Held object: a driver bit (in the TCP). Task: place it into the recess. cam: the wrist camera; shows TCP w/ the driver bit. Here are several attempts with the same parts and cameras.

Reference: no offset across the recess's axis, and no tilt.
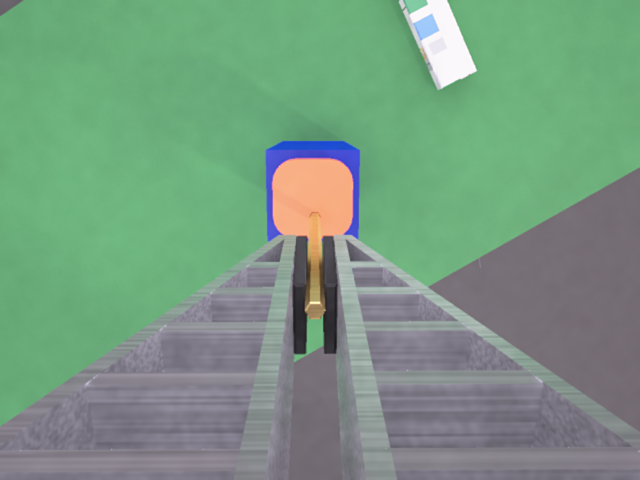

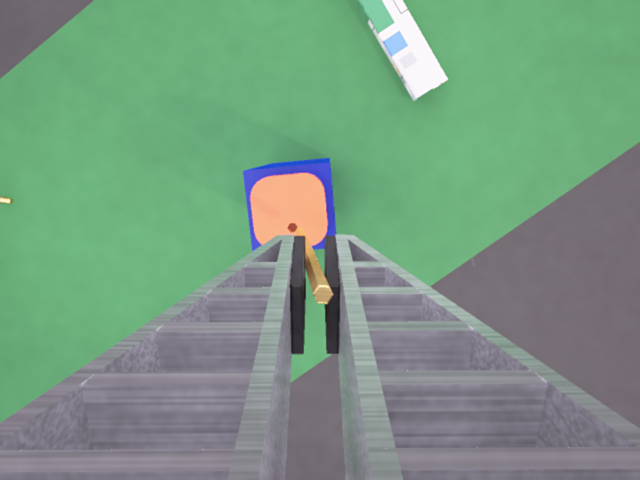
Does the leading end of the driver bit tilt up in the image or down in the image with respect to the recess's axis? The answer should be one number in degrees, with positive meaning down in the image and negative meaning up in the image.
2.4
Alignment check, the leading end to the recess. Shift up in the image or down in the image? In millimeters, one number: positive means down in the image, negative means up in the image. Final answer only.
0.5
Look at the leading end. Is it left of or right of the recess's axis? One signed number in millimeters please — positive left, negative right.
-3.1
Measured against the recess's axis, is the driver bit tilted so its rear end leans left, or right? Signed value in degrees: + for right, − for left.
5.6
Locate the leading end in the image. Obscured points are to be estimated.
(299, 231)
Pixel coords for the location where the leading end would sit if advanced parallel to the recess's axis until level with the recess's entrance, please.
(301, 226)
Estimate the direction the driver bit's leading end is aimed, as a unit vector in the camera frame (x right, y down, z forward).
[-0.08, -0.13, 0.99]

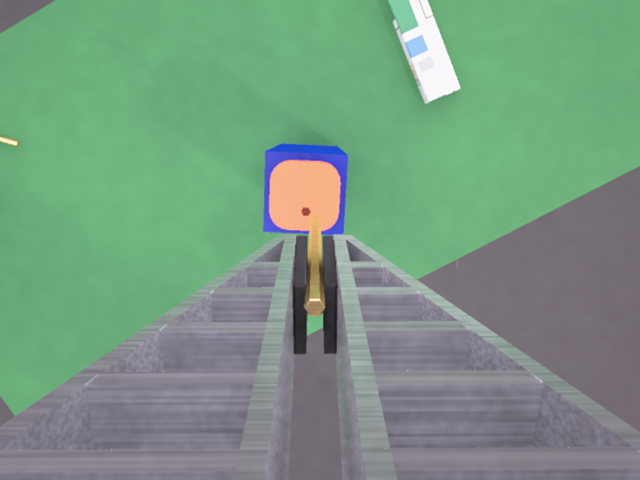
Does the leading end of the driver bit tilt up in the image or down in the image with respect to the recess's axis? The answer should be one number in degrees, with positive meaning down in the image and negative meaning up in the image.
0.6
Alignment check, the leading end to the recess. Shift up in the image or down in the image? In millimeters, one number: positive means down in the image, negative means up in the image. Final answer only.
1.1
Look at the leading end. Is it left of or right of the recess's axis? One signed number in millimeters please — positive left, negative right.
-3.3
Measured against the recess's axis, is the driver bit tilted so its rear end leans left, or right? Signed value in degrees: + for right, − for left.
-0.1
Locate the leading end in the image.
(315, 219)
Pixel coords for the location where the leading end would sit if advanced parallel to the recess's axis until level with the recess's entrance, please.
(315, 208)
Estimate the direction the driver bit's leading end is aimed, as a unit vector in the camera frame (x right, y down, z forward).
[-0.01, -0.20, 0.98]
